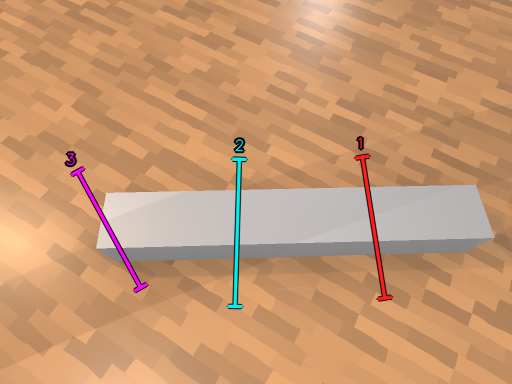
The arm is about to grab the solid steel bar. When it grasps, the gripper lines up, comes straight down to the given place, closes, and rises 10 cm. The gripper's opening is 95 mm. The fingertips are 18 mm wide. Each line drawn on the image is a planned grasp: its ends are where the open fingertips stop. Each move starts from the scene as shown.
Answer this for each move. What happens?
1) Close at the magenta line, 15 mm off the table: It slips out as the fingers close.
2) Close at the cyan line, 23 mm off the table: It swings in the fingers, since they grip too far from its center of mass.
